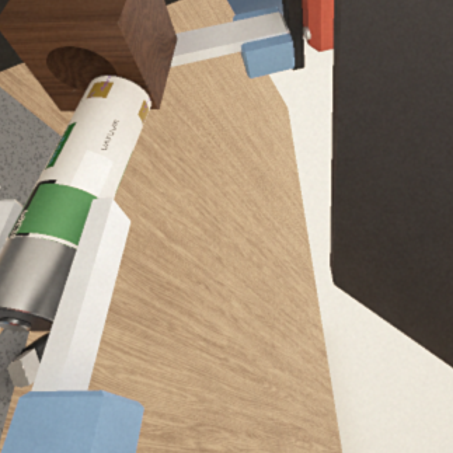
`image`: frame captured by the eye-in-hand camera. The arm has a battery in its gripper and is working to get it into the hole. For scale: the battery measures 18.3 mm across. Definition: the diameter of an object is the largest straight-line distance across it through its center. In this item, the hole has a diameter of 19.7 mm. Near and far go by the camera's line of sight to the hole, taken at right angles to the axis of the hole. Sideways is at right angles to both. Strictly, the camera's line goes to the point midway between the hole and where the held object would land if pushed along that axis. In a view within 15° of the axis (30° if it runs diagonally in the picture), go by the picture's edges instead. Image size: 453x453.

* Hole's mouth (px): (82, 70)
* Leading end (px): (120, 96)
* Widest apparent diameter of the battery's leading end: 64 px
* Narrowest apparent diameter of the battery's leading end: 35 px
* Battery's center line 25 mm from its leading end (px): (89, 164)
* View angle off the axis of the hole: 52 degrees
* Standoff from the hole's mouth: 4.4 mm
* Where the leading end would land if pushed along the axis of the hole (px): (124, 85)
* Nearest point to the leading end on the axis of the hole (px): (78, 81)
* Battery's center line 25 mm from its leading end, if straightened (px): (97, 166)

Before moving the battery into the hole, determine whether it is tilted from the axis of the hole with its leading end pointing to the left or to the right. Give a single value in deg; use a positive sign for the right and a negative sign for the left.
+5

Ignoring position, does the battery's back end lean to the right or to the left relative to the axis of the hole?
Left
